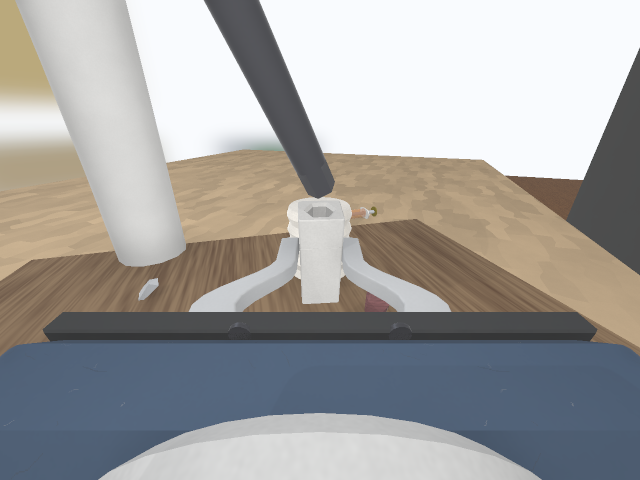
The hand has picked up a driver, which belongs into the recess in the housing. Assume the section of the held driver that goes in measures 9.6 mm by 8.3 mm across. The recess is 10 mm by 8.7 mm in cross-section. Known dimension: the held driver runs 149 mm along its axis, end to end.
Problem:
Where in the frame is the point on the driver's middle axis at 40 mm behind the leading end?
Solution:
x=256, y=51

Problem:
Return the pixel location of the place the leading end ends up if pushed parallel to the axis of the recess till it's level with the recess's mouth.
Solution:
x=321, y=219

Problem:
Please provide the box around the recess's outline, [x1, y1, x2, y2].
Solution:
[307, 203, 333, 215]

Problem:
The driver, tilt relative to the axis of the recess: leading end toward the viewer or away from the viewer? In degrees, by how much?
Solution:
away, 13.5°

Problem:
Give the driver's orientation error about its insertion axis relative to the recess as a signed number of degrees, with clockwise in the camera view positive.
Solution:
-8.3°

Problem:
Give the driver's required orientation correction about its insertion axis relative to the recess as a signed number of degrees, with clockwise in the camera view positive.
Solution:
8.3°

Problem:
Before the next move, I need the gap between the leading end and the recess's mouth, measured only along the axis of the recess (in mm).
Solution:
11.5 mm

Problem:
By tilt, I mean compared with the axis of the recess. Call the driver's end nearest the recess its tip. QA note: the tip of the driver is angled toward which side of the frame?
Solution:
Right

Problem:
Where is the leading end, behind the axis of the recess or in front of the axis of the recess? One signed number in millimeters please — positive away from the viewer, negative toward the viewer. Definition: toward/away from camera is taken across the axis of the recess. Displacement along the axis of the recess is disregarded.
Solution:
-7.4

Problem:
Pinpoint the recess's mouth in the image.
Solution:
x=320, y=209

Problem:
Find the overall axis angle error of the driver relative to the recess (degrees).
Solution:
25.3°
